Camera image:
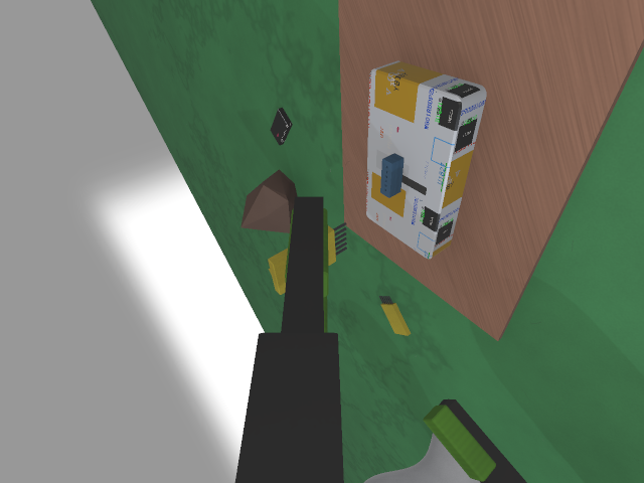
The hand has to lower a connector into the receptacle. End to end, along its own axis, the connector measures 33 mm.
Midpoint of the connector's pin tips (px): (346, 236)
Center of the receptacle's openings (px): (386, 179)
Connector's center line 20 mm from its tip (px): (304, 260)
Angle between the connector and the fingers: 53°
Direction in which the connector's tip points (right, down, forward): [0.79, -0.46, 0.40]
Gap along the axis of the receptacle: 41.9 mm
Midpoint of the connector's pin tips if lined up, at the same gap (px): (314, 215)
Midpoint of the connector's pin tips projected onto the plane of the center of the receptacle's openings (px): (420, 194)
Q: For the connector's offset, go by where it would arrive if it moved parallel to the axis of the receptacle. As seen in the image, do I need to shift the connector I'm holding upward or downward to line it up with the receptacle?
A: upward
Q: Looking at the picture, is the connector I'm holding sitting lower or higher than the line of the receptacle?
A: lower
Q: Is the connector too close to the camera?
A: Yes.
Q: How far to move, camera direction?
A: 16.4 mm away from the camera.
